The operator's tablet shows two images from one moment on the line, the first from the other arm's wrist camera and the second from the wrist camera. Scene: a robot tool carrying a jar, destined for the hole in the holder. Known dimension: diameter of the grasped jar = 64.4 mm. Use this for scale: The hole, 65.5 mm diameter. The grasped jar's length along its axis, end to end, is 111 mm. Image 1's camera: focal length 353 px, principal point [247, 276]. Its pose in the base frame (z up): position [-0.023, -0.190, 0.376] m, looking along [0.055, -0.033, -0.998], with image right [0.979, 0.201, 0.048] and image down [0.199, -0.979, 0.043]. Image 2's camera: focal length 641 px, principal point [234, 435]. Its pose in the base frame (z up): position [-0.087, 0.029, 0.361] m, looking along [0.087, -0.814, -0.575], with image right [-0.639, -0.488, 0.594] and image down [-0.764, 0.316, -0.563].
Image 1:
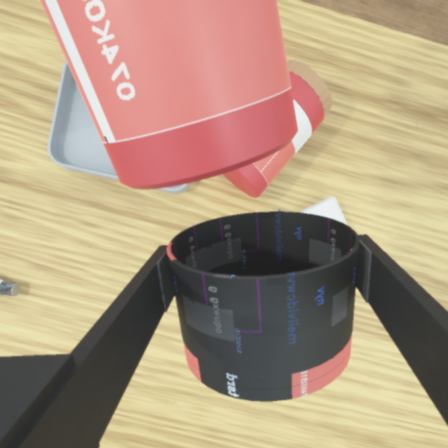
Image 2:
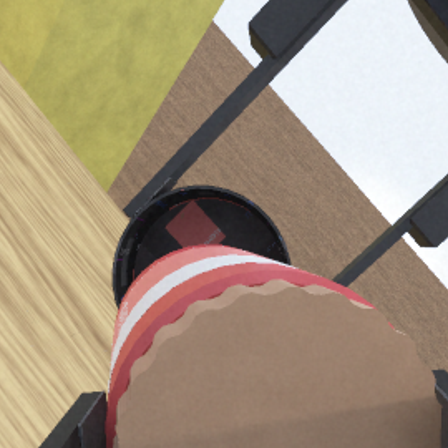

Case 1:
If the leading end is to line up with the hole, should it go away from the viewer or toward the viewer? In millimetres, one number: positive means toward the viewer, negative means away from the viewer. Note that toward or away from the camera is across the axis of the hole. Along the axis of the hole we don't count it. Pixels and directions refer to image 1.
11.1
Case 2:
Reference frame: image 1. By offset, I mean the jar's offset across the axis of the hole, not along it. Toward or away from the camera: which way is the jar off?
Away from the camera
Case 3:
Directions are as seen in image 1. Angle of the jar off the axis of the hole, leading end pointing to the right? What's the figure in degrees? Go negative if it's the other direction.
11
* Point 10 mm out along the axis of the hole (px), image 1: [260, 209]
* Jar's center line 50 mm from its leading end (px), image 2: [231, 377]
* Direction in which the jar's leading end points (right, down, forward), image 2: [-0.16, -0.33, 0.93]
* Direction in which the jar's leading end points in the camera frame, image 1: [0.25, 0.83, 0.49]
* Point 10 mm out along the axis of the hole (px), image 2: [199, 282]
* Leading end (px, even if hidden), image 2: [209, 342]
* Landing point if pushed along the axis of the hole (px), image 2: [213, 333]
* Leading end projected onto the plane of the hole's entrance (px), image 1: [217, 230]
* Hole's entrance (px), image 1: [261, 236]
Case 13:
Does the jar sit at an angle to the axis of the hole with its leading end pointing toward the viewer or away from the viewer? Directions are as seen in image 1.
Away
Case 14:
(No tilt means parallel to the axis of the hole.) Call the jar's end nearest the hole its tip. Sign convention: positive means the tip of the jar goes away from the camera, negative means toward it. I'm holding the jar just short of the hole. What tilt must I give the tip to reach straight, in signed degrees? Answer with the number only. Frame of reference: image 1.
-5
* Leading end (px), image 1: [209, 157]
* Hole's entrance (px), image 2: [201, 281]
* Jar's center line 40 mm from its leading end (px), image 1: [170, 24]
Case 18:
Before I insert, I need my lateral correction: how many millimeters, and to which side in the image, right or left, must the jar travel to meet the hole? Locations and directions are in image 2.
4.4 mm, left
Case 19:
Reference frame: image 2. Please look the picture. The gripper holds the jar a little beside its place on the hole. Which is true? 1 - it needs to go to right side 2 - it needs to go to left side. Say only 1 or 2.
2
